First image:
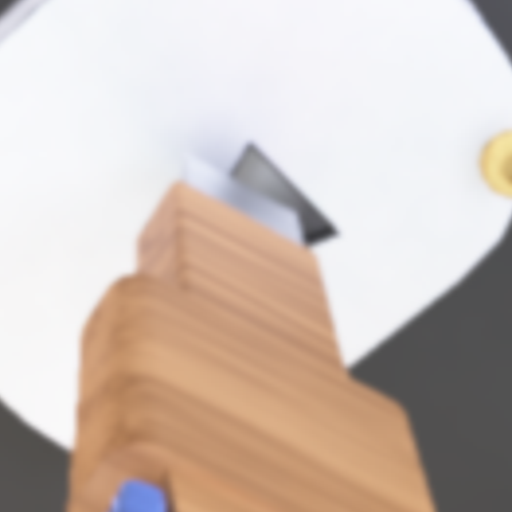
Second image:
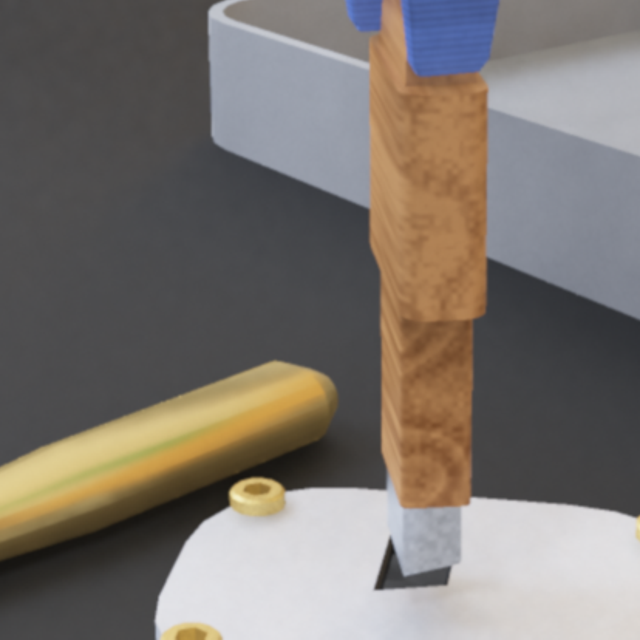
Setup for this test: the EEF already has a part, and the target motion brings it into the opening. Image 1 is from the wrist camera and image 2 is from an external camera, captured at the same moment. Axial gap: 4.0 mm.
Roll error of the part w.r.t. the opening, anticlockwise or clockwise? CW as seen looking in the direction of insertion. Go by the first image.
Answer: anticlockwise
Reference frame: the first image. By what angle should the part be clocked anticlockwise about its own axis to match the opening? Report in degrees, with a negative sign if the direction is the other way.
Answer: -16
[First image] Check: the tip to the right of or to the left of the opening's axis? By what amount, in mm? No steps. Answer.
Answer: left, 3.6 mm
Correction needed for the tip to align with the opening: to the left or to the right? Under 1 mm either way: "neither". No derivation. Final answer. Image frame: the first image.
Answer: right
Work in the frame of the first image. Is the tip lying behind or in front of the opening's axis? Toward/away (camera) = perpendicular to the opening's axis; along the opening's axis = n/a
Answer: in front
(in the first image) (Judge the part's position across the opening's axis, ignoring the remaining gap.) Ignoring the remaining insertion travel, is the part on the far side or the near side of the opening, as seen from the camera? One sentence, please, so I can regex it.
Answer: It is on the near side.
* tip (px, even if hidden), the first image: [222, 209]
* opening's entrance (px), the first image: [266, 213]
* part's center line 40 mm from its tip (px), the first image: [257, 483]
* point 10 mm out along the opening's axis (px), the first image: [276, 265]
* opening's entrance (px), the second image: [416, 565]
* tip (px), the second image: [425, 550]
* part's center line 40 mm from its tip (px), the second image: [425, 155]
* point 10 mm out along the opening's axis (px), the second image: [416, 473]
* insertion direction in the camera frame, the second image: [0.04, 0.95, 0.30]
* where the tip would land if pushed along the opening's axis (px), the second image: [424, 587]
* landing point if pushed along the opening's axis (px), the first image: [219, 189]
